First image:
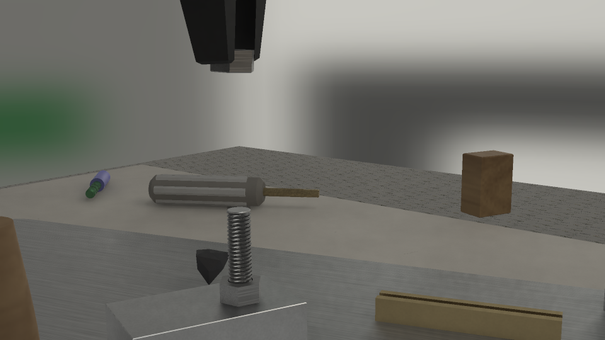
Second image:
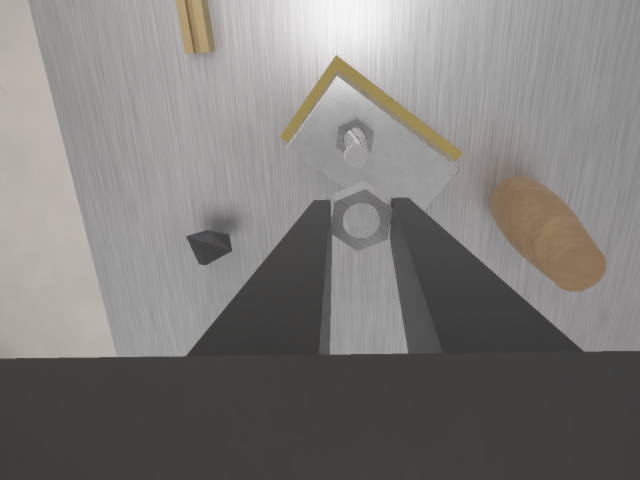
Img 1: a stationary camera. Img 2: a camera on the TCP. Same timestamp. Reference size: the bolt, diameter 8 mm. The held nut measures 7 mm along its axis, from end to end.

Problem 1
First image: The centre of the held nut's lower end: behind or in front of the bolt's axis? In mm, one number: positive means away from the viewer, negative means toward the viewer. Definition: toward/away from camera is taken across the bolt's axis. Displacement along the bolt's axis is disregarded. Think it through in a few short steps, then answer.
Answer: The first image: leading end at (232, 71), bolt at (238, 209)
The second image: leading end at (360, 210), bolt at (356, 156)
Let g be the gap along the axis, d the offset away from the first image's camera, and s the offset to the right in the first image
s ≈ -0.9 mm
In the first image it looks 43.1 mm out along the axis: 0.97 g + 0.24 d = 43.1
In the second image it looks -0.2 mm across the axis (right is positive): -0.91 d - 0.41 s = -0.2
Solving: g = 44.3 mm, d = 0.6 mm
Answer: 0.6
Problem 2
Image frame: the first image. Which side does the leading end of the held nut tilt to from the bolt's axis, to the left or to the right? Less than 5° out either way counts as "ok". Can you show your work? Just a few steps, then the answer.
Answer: Leading end at (232, 71)
10 mm back along its center line: (232, 39)
If it were straight, that would be at (231, 39)
The difference has a component of 1.3 px to the right
At about 3.24 px/mm, that's 1.3 / 3.24 = 0.4 mm
Its tail end leans asin(0.4 / 10) = 2° that way, so its leading end points to the left
Answer: ok
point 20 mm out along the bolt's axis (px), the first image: (237, 148)
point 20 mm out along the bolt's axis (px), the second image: (358, 175)
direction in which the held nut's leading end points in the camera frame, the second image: [0.05, -0.38, 0.92]
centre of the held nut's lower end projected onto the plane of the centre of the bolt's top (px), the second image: (356, 160)
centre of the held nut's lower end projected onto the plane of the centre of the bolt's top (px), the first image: (235, 209)
